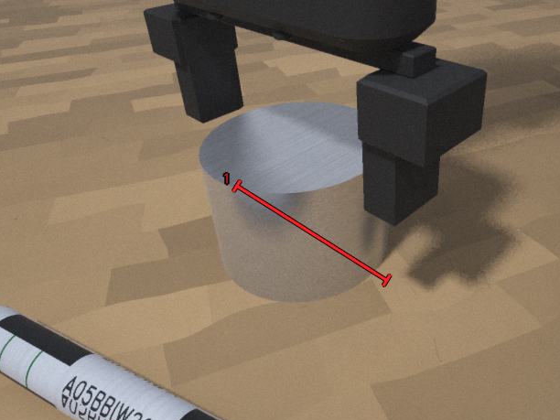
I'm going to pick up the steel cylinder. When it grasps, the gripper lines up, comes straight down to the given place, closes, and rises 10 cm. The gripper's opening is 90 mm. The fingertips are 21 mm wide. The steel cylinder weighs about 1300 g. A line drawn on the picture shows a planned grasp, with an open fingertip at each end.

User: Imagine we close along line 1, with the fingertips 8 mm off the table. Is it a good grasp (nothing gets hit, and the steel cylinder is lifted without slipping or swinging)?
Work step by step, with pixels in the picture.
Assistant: Open fingertips: [236, 185] and [386, 280]
Way in: clear.
The fingers overlap it by 39 mm from their tips.
Width at the pads: 67 mm
Once gripped, the pads press on it head-on.
Weight: about 1300 g
Center of mass: [300, 193], 2 mm horizontally from the middle of where it's gripped
The pads can hold that.
Answer: Yes.
